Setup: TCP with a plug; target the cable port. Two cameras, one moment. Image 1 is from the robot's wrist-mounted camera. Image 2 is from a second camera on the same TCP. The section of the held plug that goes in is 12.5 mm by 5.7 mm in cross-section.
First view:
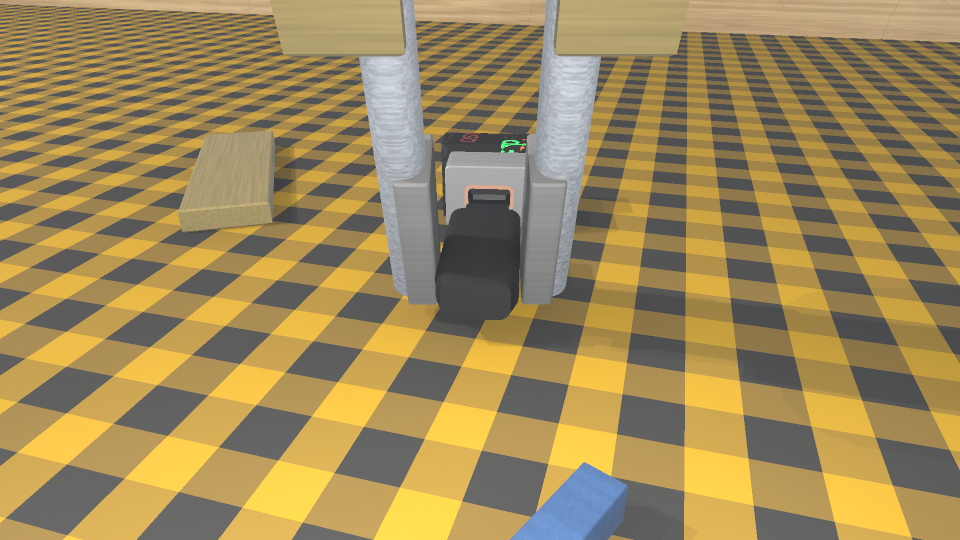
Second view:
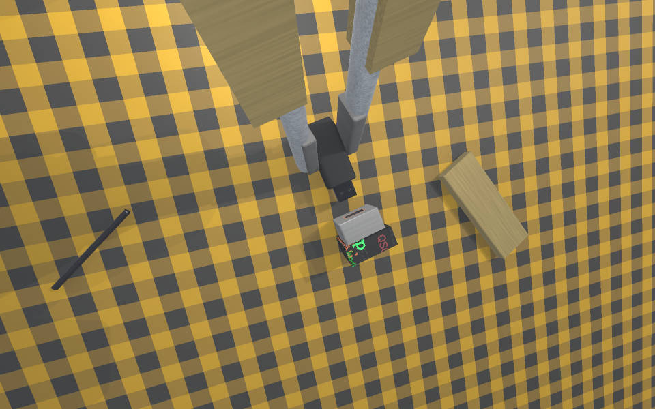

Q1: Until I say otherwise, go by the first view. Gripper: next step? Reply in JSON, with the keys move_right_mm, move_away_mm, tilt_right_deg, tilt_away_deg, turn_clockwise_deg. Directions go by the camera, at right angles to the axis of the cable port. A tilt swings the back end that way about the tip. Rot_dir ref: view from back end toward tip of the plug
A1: {"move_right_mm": 0.0, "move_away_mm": -0.1, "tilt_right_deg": 0, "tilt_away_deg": 0, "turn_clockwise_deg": 0}
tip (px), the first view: [487, 212]
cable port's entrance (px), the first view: [489, 198]
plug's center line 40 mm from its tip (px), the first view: [478, 279]
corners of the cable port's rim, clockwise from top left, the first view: [468, 188], [510, 189], [509, 207], [468, 206]
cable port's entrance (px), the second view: [353, 213]
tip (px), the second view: [347, 198]
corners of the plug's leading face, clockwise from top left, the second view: [337, 201], [355, 194], [357, 194], [339, 202]
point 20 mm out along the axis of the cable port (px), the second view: [342, 185]
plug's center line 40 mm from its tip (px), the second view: [323, 138]
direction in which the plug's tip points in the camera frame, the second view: [0.38, 0.91, 0.16]
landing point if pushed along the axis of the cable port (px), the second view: [353, 213]
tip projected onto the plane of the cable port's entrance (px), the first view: [489, 198]
